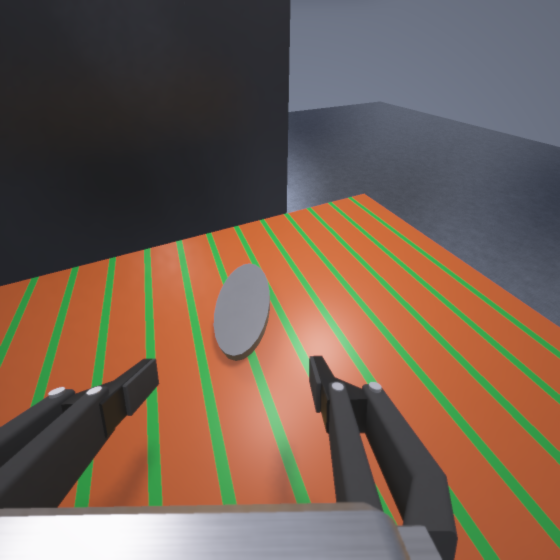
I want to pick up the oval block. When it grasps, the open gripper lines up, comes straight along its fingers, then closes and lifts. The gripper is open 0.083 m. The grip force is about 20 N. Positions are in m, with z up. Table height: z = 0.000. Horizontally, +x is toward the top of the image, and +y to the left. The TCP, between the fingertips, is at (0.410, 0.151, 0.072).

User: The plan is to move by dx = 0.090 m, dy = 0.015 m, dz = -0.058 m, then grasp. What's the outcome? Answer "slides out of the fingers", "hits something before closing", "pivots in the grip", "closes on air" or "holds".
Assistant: holds
